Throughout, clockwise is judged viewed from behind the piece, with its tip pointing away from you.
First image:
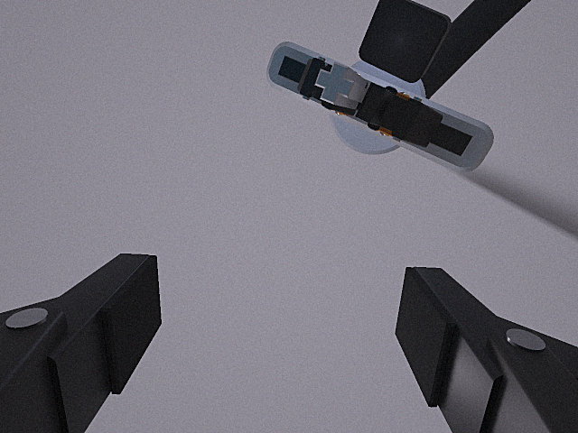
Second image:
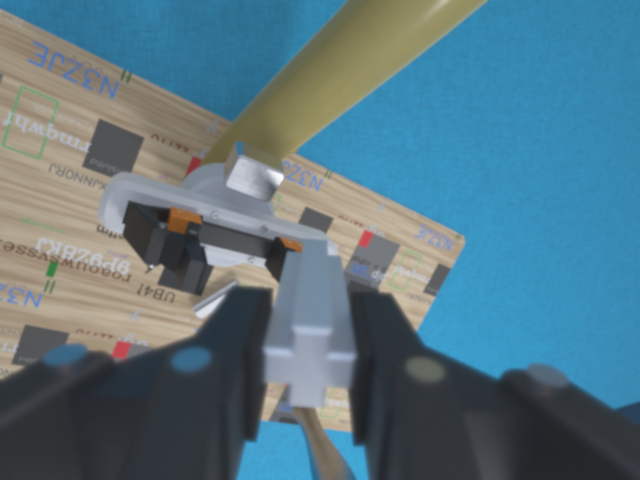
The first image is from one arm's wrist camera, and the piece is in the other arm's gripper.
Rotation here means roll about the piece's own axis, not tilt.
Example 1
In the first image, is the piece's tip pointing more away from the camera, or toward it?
toward
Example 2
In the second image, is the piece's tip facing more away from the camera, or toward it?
away
